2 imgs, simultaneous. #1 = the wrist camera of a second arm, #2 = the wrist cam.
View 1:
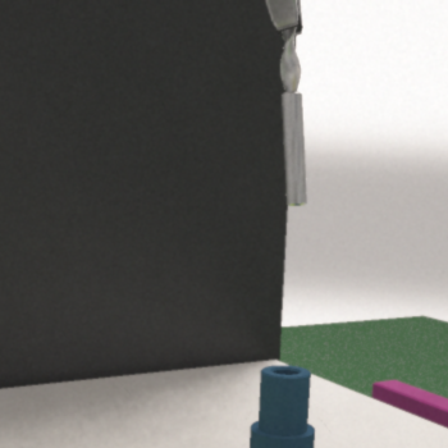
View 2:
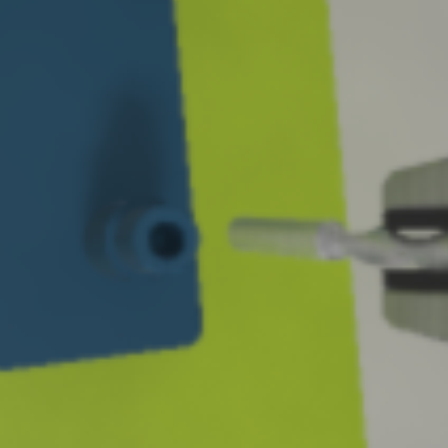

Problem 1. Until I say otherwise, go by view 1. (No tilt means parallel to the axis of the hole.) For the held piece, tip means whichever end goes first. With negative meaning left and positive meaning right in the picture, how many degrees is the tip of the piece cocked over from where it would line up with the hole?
6°
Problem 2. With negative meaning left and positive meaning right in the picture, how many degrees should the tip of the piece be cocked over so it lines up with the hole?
-6°
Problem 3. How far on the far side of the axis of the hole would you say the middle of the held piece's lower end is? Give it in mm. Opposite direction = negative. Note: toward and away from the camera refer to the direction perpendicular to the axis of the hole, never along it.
-0.6
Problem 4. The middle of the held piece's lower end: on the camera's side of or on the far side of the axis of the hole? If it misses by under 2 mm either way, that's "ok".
ok
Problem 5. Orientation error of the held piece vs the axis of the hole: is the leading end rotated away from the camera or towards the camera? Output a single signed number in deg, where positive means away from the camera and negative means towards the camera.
-3
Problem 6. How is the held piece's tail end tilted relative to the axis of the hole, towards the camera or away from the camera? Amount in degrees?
3° away
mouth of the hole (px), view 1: (285, 370)
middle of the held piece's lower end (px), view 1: (297, 205)
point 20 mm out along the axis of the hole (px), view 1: (290, 292)
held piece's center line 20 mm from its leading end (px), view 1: (293, 118)
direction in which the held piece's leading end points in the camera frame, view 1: [0.06, 0.98, 0.19]
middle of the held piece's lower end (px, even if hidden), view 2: (240, 233)
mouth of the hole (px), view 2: (167, 239)
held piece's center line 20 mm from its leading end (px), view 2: (310, 238)
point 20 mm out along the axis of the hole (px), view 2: (201, 238)
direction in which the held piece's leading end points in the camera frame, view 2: [-0.40, -0.04, 0.92]
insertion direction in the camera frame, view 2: [-0.29, 0.01, 0.96]
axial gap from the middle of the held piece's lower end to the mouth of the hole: 41.0 mm
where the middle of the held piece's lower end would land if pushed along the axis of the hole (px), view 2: (164, 236)
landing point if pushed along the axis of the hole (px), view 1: (288, 371)
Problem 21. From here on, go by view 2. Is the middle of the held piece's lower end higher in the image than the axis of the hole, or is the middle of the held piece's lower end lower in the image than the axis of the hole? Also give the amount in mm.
0.6 mm higher
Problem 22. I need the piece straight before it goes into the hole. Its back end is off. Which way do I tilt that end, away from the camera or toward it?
Toward the camera.
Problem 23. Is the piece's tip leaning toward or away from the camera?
It's leaning toward the camera.
